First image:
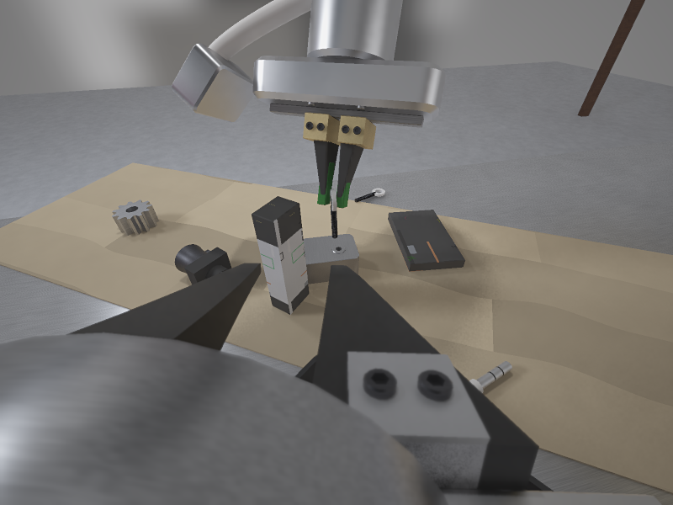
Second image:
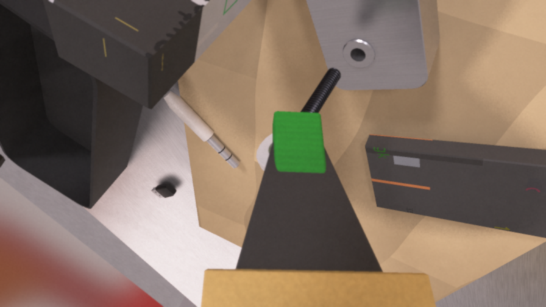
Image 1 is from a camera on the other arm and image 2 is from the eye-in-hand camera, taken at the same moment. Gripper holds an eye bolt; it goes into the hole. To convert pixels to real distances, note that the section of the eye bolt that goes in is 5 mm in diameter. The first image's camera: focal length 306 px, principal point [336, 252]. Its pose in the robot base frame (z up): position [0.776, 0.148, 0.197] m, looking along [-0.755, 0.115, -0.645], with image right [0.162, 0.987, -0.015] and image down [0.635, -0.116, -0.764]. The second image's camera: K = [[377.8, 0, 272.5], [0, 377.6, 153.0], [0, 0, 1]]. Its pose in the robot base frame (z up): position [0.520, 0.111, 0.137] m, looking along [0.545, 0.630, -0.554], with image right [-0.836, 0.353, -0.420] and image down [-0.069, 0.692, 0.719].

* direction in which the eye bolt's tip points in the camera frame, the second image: [0.46, -0.70, 0.55]
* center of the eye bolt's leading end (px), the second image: [334, 73]
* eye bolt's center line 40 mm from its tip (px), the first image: [333, 195]
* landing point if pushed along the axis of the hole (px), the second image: [349, 46]
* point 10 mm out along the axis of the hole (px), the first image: [338, 239]
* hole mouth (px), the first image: [338, 248]

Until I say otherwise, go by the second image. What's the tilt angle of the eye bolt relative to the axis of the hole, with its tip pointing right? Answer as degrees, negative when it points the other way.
+3

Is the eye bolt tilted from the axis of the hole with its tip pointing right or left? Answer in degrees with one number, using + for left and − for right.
-3
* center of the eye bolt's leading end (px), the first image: [334, 236]
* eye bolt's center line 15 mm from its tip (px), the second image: [316, 102]

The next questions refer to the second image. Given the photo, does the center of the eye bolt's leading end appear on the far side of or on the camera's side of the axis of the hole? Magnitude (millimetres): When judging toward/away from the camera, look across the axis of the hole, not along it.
camera's side, 1.3 mm

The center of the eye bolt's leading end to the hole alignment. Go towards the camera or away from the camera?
away
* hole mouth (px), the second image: [357, 54]
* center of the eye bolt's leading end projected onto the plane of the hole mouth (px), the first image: [335, 251]

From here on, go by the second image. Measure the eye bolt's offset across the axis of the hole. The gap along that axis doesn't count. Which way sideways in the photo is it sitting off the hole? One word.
left

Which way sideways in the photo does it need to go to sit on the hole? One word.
right
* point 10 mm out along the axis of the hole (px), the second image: [349, 71]
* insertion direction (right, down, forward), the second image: [0.42, -0.72, 0.55]

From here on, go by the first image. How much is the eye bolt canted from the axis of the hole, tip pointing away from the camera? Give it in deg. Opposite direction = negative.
+3

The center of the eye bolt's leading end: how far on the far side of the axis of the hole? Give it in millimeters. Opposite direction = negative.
-3.0

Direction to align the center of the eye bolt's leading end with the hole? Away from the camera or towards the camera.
away
